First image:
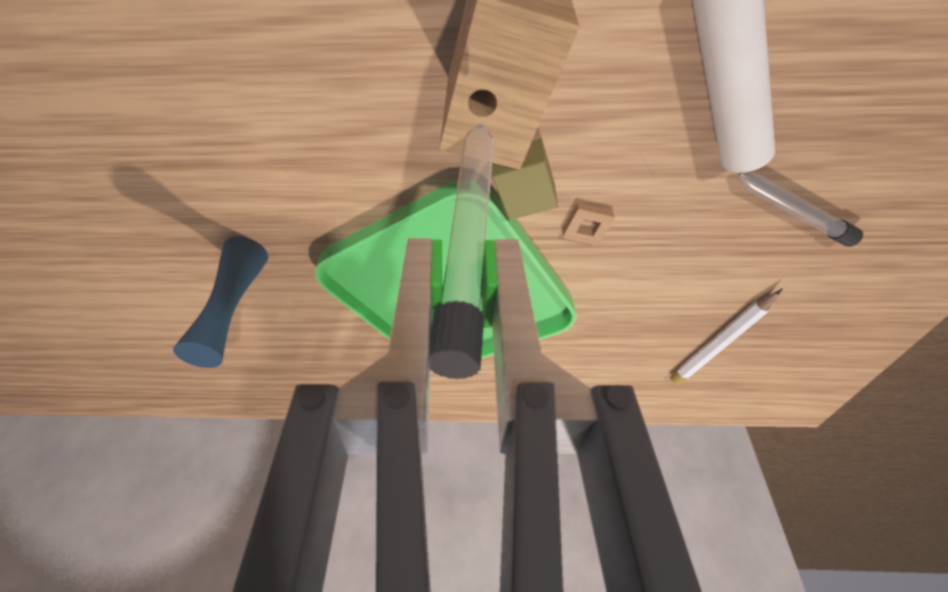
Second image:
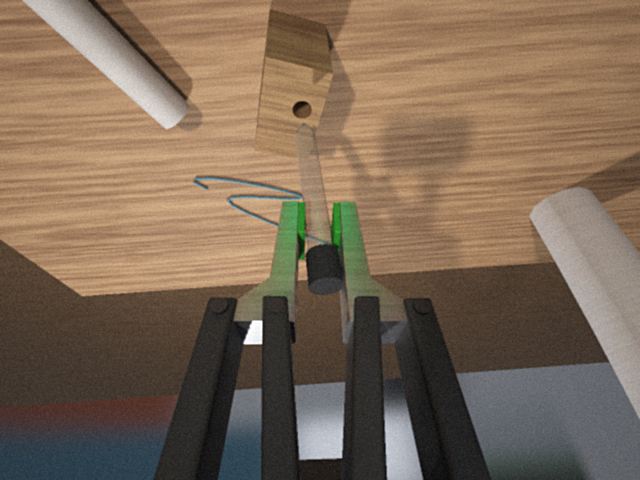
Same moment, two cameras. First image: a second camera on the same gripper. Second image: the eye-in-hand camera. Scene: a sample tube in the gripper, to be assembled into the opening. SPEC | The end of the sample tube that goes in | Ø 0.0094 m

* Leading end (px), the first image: [480, 127]
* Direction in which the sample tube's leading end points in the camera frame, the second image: [-0.11, -0.79, 0.60]
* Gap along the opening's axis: 14.4 mm
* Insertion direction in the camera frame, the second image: [-0.06, -0.81, 0.59]
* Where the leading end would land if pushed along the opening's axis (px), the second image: [303, 108]
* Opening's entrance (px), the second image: [302, 110]
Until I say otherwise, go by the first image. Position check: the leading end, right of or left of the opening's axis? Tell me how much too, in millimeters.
0.5 mm left
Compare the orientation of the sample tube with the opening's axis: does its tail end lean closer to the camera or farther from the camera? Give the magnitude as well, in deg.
1° farther
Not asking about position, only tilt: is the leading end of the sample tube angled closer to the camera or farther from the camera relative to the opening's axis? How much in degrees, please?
1° closer
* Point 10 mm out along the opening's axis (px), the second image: [302, 121]
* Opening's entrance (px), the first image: [482, 103]
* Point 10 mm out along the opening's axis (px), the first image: [482, 118]
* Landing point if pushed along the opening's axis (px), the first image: [480, 105]
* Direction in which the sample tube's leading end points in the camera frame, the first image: [0.08, -0.77, 0.63]
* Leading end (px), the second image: [303, 125]
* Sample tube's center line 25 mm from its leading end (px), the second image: [308, 157]
